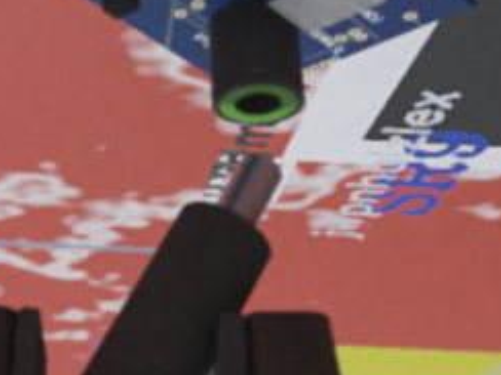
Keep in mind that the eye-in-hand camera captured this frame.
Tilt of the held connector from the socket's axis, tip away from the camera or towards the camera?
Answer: away
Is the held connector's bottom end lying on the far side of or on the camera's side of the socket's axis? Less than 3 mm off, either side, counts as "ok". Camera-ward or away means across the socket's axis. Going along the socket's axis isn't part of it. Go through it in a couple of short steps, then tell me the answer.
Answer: Tip at [264, 164], socket at [258, 104]
Gap along the axis ≈ 7.3 mm
Pushed straight in, it lands at [261, 112]
Its miss has a component of 8.3 px away from the camera
Scale that way ≈ 3.91 px/mm
Offset = 8.3 / 3.91 = 2.1 mm
Final answer: ok
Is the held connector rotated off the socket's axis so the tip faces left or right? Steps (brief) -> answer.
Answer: Tip at [264, 164]
20 mm back along its center line: [190, 295]
If it were straight, that would be at [275, 323]
The difference has a component of 82.8 px left
At about 8.99 px/mm, that's 82.8 / 8.99 = 9.2 mm
Its back end leans asin(9.2 / 20) = 27° that way, so its tip points right
Final answer: right
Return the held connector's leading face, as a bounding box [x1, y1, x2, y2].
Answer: [250, 153, 279, 174]
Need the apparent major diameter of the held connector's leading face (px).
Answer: 32 px
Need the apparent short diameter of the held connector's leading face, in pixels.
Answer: 16 px
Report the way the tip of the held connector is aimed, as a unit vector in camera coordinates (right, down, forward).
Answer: [0.51, -0.71, 0.48]
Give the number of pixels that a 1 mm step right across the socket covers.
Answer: 8.2
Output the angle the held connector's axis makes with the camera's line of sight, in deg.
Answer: 58 degrees
